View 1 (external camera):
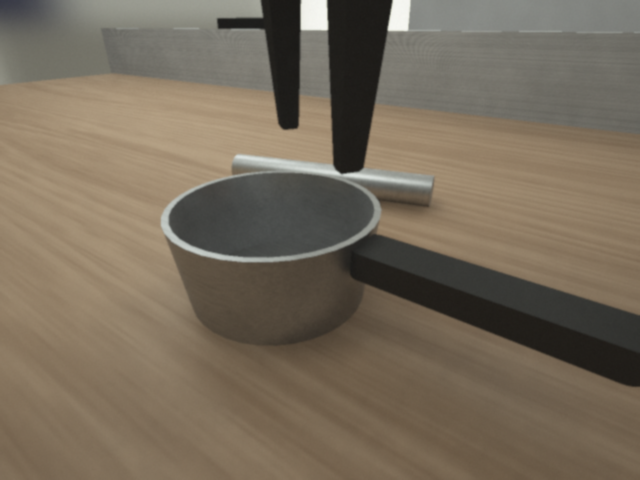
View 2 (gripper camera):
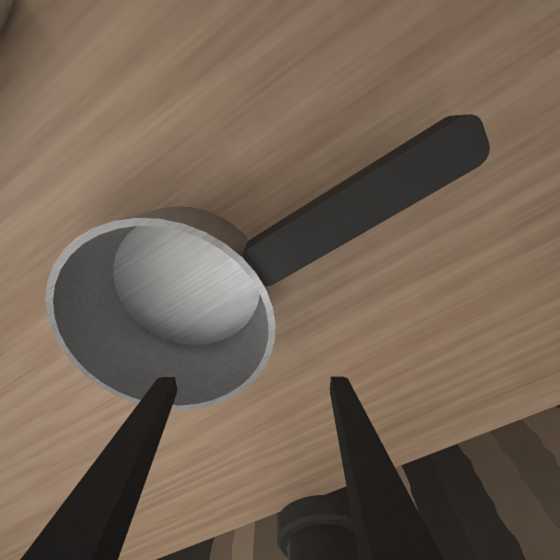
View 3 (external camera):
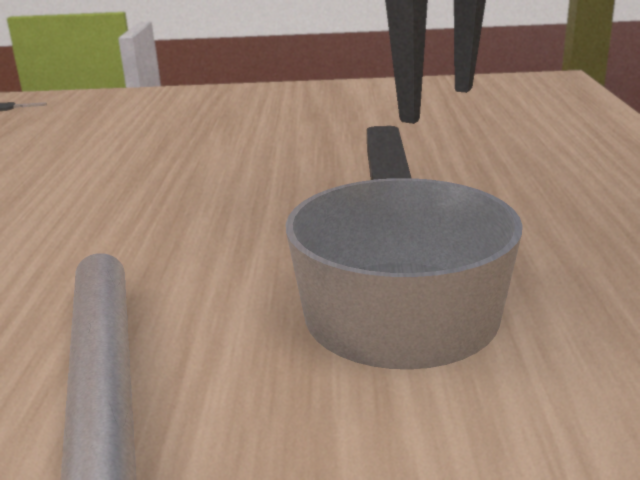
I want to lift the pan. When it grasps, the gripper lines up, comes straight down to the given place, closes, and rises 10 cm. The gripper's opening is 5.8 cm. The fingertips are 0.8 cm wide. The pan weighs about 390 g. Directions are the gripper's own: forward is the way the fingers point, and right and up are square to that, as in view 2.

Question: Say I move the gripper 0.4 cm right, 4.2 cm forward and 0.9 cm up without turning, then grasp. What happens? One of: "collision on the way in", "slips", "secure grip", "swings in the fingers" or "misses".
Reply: misses

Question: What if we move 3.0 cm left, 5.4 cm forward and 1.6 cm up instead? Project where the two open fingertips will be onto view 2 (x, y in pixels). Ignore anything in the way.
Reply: (143, 281) and (258, 281)

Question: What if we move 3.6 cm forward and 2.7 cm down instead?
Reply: (203, 373) and (316, 373)
